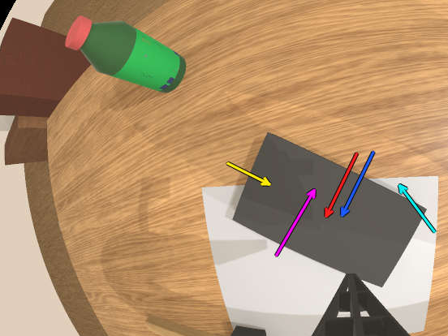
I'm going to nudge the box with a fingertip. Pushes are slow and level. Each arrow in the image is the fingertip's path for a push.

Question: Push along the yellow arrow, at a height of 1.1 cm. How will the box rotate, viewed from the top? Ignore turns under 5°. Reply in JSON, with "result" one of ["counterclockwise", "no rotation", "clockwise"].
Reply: {"result": "no rotation"}

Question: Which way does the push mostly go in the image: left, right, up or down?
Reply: right

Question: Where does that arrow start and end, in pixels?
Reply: From (227, 163) to (269, 184)
